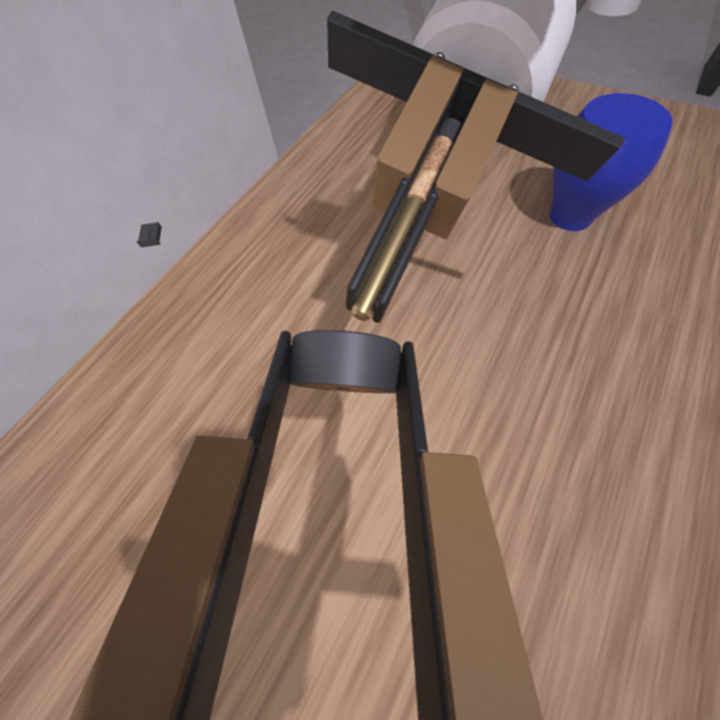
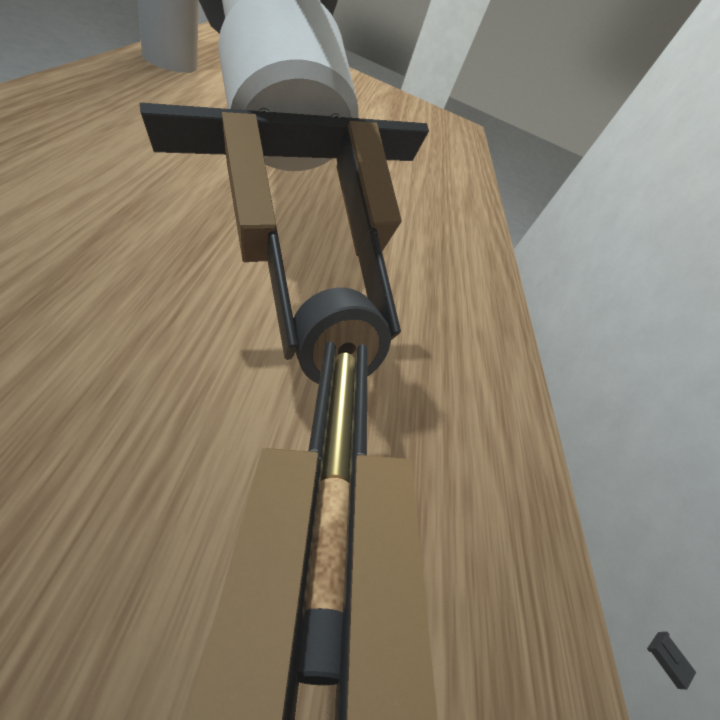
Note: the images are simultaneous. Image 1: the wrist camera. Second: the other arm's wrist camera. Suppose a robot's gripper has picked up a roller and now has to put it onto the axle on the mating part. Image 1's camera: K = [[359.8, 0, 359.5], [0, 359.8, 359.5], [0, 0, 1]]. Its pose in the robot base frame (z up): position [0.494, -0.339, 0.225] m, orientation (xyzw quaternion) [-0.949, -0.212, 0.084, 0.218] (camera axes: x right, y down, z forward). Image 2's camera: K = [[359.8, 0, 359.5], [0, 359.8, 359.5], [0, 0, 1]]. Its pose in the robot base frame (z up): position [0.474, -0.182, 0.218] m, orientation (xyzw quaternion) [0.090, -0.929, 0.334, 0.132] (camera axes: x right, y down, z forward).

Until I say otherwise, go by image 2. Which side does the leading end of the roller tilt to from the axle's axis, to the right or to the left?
right
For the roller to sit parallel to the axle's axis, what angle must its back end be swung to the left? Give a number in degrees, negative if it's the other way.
-21
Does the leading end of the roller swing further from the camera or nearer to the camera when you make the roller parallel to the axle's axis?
further
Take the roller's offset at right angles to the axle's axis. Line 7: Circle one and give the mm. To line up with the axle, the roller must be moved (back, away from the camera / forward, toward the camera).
Forward, toward the camera, 4 mm
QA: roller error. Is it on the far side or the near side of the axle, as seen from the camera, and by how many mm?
Far side, 4 mm
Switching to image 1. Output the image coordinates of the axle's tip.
(359, 317)
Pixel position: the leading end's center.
(347, 342)
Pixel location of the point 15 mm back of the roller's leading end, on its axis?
(343, 380)
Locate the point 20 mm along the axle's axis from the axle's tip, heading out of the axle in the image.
(336, 363)
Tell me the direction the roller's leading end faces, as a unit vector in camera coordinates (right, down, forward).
[0.08, -0.99, 0.14]
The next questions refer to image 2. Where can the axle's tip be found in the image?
(345, 358)
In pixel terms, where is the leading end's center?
(346, 350)
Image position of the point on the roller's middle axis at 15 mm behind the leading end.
(336, 332)
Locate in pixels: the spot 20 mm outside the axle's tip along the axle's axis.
(348, 329)
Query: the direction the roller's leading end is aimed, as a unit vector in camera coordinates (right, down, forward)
[0.33, 0.58, -0.74]
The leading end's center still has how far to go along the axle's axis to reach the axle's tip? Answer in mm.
10 mm
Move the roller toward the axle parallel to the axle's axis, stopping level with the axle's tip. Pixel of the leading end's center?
(345, 365)
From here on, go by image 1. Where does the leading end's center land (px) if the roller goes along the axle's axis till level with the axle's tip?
(357, 320)
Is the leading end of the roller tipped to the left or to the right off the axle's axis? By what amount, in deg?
left, 21°
